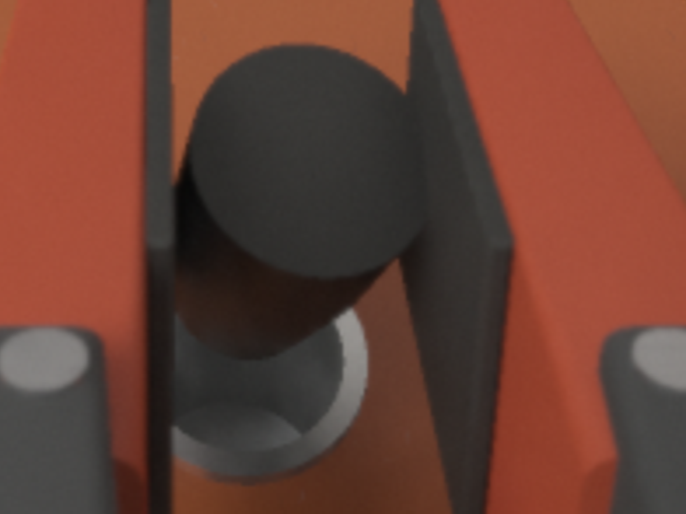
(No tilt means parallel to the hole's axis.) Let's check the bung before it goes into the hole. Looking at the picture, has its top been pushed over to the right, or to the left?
Right

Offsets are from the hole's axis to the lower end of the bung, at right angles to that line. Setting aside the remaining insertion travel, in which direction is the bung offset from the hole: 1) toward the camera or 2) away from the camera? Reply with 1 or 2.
2

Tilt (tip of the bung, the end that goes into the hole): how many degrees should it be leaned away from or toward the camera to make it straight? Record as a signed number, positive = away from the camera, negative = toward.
-10°

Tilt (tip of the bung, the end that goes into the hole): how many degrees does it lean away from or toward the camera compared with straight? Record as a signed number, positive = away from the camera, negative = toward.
10°

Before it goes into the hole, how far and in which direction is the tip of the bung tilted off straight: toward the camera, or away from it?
10° away from the camera
